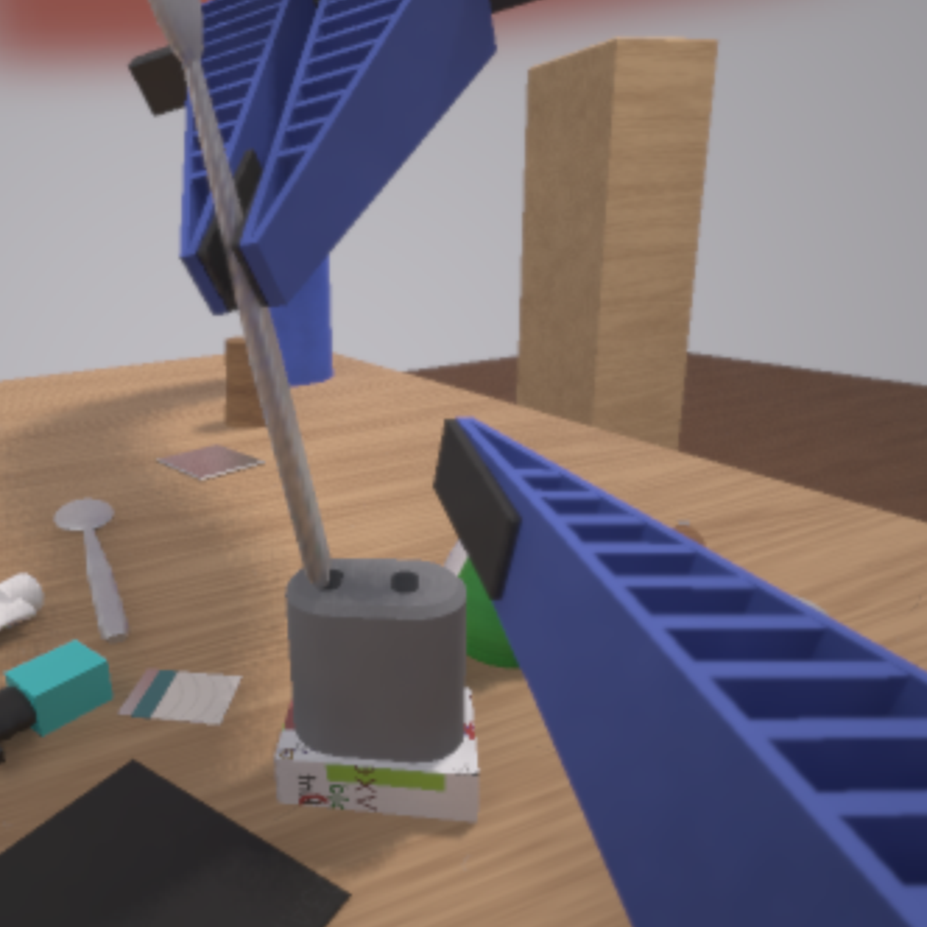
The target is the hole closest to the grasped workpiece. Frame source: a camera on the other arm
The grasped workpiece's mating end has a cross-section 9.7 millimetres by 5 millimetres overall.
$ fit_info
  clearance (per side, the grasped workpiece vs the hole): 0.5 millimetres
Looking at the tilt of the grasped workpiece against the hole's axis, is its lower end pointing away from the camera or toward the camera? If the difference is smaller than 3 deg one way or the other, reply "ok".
away

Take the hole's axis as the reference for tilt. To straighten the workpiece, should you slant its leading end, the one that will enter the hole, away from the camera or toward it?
toward

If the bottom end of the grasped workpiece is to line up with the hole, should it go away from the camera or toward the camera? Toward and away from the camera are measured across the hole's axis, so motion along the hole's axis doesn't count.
away

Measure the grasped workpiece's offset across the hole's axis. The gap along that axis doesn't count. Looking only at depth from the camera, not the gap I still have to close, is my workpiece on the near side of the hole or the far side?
It's on the near side.
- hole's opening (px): [328, 579]

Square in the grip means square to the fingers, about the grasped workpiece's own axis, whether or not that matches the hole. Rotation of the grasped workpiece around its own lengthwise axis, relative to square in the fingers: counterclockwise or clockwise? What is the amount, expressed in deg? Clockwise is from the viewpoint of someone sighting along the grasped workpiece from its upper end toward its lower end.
Unclear from this view: somewhere between 5 deg counterclockwise and 35 deg counterclockwise. I'd look again from closer, or from another side.

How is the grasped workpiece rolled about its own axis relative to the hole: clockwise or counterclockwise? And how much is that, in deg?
Hard to tell from this view: somewhere between 20 deg clockwise and 10 deg counterclockwise. I'd look again from closer, or from another side.
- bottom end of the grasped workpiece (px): [322, 581]
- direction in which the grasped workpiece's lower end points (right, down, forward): [0.24, 0.89, 0.39]
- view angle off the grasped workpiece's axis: 57 deg

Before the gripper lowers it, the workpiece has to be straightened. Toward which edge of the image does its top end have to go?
Right

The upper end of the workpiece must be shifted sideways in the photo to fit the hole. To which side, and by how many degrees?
Right, 10°
